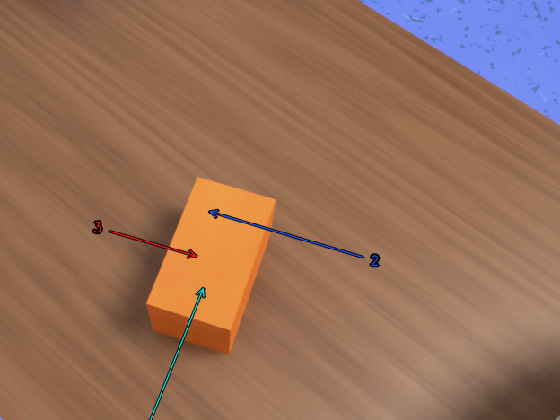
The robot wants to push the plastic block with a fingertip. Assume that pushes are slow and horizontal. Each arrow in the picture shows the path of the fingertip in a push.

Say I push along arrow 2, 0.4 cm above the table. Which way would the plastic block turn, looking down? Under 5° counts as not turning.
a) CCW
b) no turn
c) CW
a
